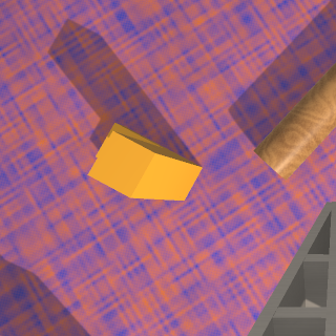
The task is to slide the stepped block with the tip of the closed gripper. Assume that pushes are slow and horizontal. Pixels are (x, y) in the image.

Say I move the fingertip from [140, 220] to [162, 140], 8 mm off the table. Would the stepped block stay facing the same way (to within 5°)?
No.
